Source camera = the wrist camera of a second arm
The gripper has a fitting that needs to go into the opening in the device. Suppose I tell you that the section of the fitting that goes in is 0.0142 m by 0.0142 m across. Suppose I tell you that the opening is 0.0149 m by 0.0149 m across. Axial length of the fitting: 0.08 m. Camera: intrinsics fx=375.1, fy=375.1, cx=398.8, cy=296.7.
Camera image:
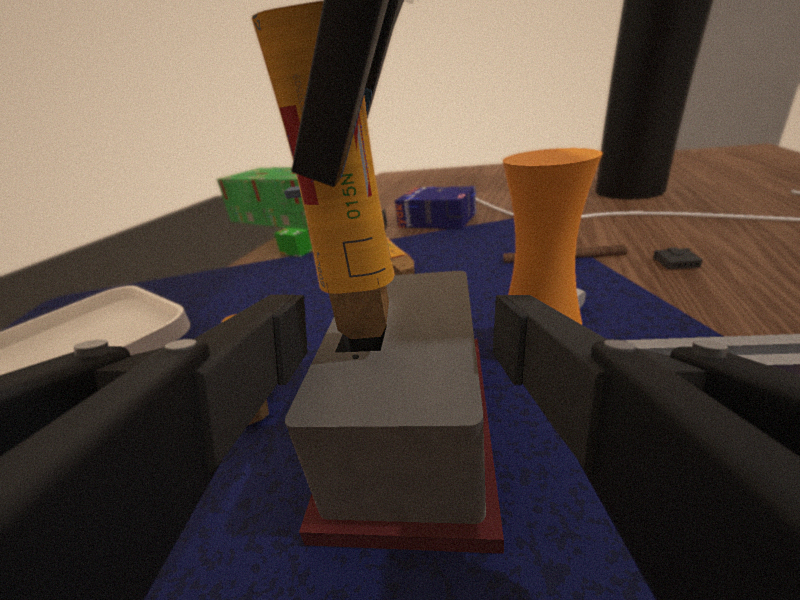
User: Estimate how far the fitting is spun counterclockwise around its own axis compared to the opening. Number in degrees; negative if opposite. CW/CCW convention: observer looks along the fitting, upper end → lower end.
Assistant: 4.2
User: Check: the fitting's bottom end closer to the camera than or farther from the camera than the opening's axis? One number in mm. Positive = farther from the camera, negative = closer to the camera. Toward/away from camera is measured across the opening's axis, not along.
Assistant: -5.8
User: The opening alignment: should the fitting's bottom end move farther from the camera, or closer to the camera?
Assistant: Farther
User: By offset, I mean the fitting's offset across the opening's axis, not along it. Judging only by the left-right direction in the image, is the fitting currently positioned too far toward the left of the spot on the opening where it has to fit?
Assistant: No
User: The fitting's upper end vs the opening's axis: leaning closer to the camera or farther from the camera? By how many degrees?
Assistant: 0.0°
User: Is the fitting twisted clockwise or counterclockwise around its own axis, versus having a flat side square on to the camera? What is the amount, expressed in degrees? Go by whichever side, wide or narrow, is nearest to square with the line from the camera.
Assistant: 12.2° clockwise
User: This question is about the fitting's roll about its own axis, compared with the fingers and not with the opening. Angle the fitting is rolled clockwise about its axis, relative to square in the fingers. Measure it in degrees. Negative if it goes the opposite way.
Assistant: 0.0
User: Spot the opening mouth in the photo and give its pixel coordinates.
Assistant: (362, 338)
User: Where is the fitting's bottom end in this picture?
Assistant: (367, 329)
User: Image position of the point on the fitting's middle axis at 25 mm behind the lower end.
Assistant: (352, 254)
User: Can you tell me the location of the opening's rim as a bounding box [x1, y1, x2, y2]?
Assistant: [334, 324, 387, 352]
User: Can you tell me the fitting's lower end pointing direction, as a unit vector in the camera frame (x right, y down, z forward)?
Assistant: [0.13, 0.87, 0.47]
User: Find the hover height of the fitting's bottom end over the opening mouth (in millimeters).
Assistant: 6.4
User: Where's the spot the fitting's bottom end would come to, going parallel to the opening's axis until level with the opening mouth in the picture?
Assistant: (370, 346)
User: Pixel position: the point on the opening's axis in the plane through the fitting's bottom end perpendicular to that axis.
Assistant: (358, 321)
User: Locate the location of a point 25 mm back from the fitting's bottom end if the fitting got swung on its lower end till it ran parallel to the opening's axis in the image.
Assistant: (352, 254)
